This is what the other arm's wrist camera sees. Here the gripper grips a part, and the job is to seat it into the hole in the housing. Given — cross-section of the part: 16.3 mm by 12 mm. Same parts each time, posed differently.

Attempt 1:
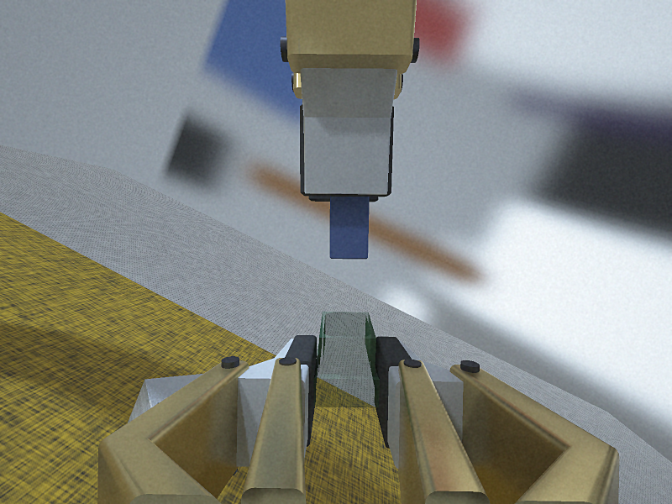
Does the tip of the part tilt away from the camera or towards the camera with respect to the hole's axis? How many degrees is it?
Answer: 3.0° towards

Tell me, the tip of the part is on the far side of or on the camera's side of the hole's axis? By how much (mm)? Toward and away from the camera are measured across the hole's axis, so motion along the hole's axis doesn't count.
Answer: 2.3 mm to the camera's side

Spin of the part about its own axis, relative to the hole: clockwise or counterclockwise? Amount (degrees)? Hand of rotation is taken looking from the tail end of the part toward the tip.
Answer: 0.0°

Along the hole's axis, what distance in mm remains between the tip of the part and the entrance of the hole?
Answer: 25.1 mm

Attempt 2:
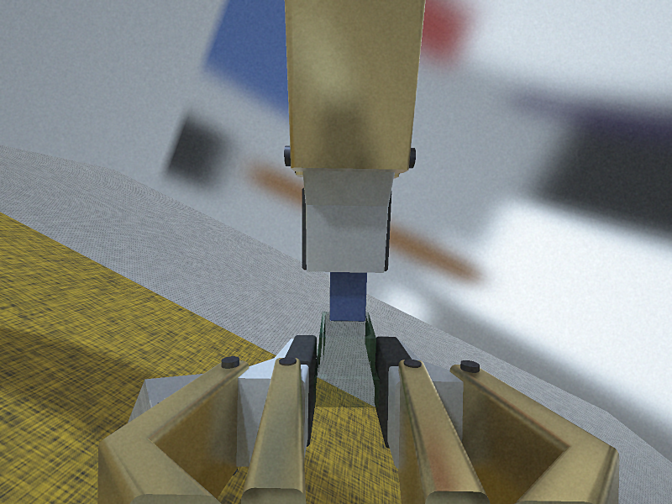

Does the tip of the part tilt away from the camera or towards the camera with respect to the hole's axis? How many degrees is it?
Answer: 0.0°

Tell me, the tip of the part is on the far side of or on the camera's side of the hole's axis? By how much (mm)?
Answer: 0.0 mm

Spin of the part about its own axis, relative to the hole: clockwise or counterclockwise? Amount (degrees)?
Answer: 0.0°

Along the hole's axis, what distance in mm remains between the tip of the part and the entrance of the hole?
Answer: 4.1 mm

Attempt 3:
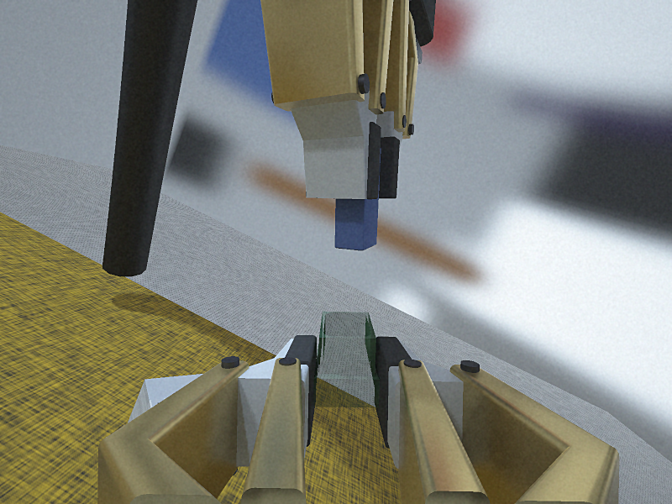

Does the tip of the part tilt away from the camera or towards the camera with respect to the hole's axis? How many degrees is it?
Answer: 2.1° away

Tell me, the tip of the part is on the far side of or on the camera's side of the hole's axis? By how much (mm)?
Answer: 16.9 mm to the far side

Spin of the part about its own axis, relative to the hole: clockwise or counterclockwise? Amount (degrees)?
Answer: 26.3° clockwise

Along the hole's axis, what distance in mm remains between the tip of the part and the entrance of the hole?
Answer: 25.7 mm
